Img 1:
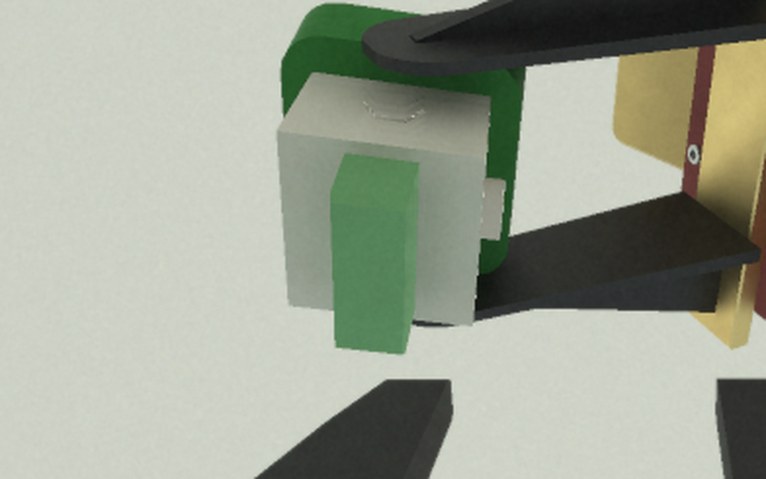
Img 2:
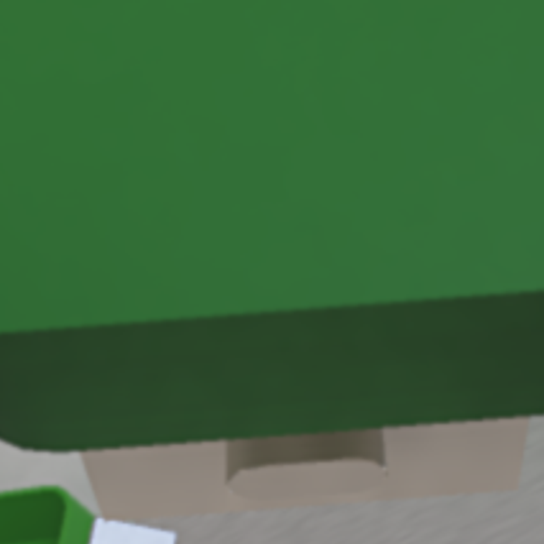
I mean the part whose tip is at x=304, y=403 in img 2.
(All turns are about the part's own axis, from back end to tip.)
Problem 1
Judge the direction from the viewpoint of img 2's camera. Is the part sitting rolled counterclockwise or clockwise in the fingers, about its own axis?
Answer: counterclockwise

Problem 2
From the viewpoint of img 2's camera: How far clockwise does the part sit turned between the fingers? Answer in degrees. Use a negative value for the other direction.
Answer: -4

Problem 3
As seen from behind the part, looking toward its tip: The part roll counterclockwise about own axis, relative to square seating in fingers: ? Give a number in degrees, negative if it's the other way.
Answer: 4

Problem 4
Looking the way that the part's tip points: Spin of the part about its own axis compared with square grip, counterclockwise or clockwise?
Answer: counterclockwise
